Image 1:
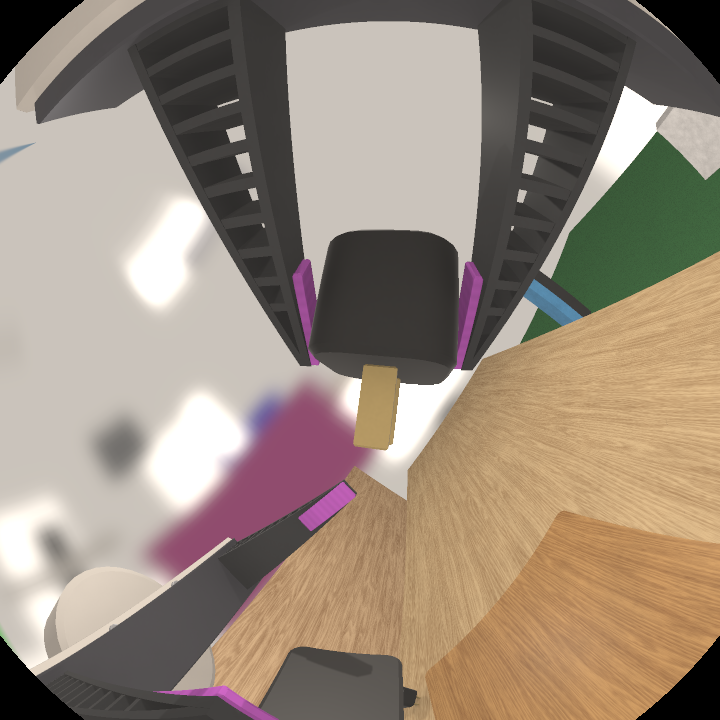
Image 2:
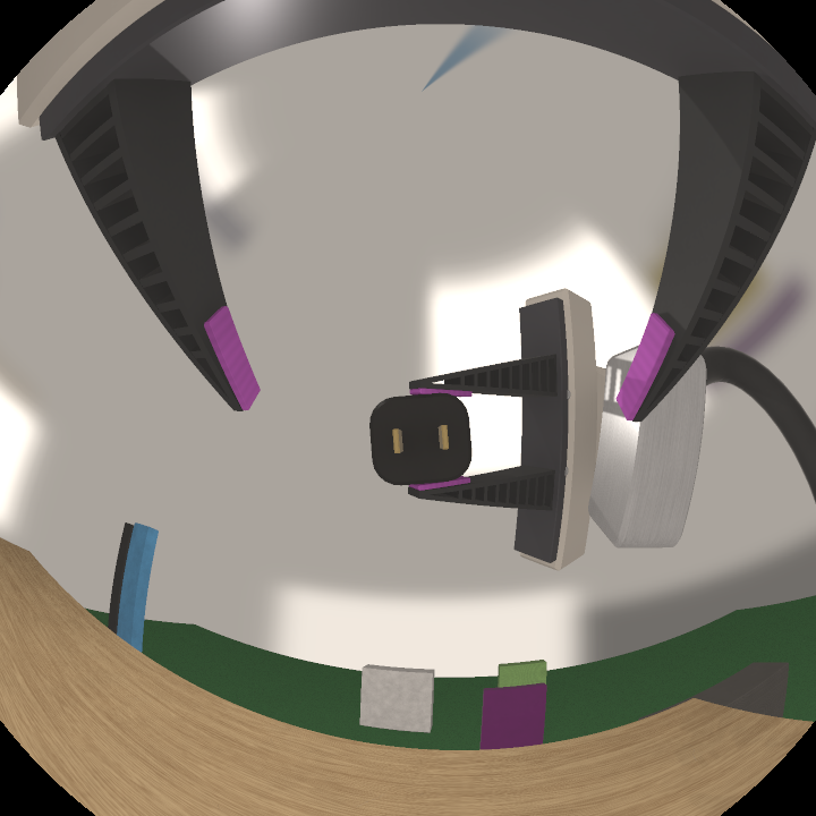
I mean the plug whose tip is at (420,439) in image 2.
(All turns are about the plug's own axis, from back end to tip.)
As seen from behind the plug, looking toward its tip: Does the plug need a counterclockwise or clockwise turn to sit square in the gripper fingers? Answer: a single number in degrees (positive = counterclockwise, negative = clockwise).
6

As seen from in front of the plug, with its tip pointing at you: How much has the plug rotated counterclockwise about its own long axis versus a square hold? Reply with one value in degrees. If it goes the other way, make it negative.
6

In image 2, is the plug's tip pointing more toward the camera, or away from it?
toward

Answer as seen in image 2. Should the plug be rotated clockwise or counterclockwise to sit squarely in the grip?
clockwise
